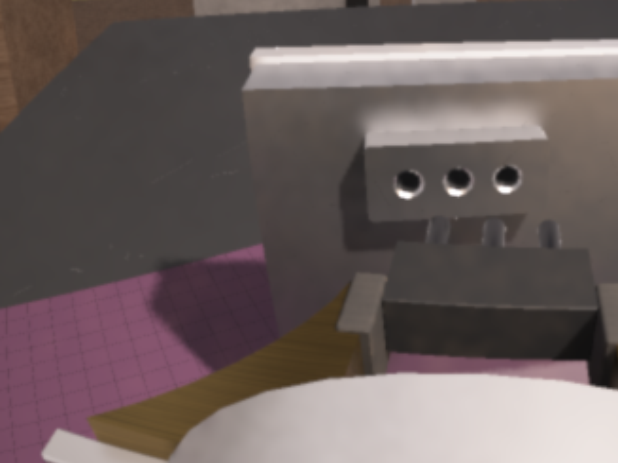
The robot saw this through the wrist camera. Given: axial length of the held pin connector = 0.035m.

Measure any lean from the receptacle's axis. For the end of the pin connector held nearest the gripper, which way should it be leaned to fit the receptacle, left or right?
right

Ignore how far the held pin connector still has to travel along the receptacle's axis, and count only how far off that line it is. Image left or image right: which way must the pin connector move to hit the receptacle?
Image left

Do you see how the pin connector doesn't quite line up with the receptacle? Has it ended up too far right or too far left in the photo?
It's ended up too far right.

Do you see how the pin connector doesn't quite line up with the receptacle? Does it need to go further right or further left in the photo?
It needs to go further left.

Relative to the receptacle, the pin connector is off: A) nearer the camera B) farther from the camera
B

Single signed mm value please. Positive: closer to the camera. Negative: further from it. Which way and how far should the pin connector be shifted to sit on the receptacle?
4
